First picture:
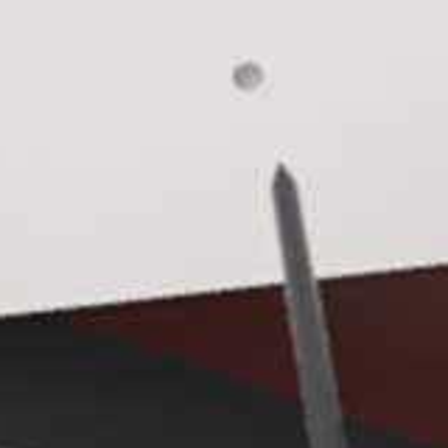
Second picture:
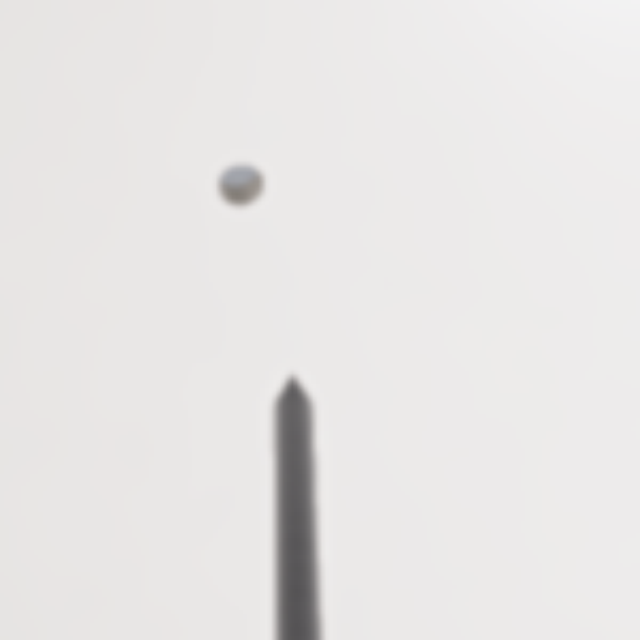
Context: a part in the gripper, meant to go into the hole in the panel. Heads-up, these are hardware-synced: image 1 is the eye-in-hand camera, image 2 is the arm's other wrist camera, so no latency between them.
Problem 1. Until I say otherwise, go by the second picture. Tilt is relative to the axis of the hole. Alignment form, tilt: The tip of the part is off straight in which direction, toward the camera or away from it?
The tip is off straight by 2° away from the camera.

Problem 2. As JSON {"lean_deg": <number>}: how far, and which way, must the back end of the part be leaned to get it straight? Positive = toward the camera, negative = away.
{"lean_deg": -2}

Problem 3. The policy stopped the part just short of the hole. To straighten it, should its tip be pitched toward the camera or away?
Its tip should be pitched toward the camera.

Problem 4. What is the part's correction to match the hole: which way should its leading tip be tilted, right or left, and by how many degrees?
Left, 6 degrees

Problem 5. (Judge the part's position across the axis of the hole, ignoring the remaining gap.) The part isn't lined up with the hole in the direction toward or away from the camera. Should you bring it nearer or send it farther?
Nearer

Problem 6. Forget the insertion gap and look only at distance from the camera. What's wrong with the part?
Too far from the camera.
